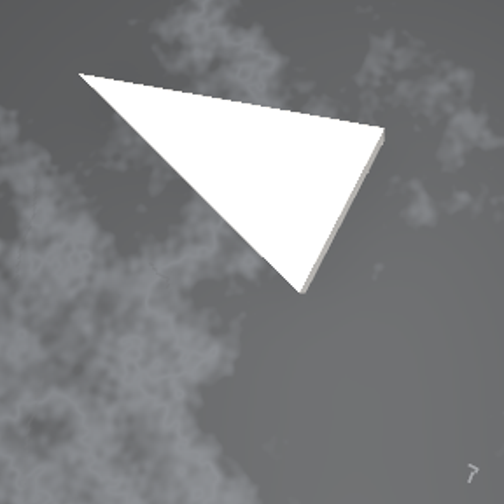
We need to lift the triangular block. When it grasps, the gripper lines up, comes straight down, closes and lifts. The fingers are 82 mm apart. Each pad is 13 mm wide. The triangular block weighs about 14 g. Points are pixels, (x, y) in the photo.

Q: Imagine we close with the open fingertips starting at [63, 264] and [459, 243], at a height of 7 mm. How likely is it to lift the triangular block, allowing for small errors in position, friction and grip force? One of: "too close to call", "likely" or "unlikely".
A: too close to call
